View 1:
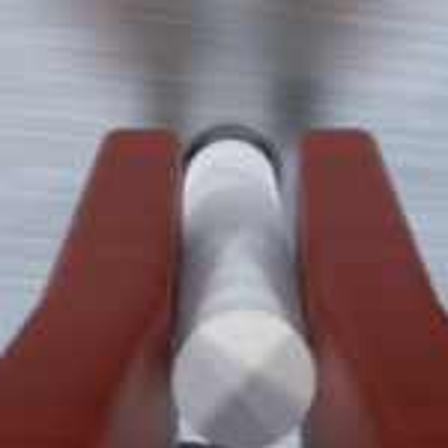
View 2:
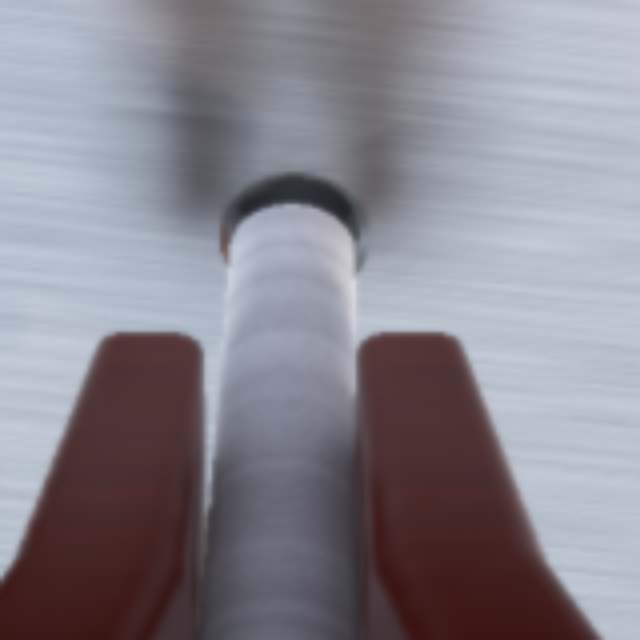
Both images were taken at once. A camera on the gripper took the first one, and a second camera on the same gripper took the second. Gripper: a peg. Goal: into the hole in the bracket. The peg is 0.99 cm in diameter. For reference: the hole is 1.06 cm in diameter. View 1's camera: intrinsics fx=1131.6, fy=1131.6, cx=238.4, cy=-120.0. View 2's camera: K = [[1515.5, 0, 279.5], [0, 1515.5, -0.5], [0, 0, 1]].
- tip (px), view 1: [229, 184]
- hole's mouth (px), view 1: [228, 175]
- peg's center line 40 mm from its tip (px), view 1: [241, 340]
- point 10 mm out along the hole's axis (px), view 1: [228, 217]
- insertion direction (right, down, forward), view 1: [-0.01, -0.18, 0.98]
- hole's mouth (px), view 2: [294, 238]
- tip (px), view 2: [292, 252]
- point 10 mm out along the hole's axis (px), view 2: [294, 311]
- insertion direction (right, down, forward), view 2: [0.01, -0.40, 0.91]
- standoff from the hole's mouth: 2.1 mm
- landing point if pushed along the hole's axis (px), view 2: [292, 237]
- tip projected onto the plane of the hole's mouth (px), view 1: [229, 176]

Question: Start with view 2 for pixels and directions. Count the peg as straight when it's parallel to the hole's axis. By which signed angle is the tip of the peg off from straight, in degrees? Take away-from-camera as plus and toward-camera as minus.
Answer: -9°

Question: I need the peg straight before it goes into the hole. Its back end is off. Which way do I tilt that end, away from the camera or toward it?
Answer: Toward the camera.
